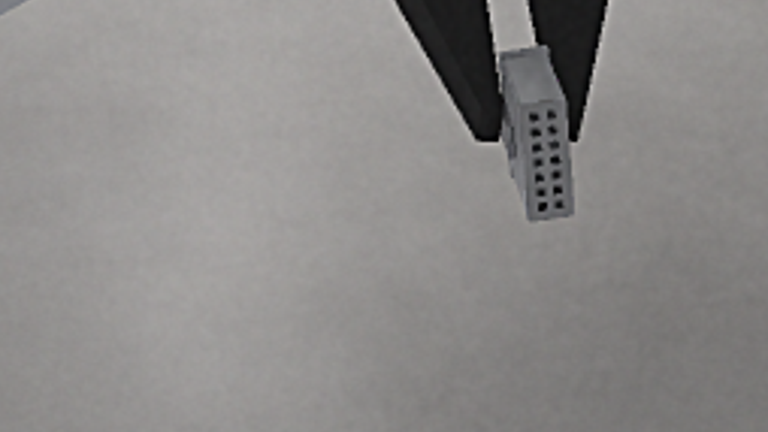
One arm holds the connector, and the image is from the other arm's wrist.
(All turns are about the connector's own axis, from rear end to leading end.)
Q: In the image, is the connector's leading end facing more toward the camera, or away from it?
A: toward

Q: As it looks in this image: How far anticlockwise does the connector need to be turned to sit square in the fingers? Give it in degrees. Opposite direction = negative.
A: -10

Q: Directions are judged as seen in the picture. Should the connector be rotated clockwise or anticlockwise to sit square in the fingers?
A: clockwise

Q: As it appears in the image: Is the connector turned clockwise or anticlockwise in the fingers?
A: anticlockwise
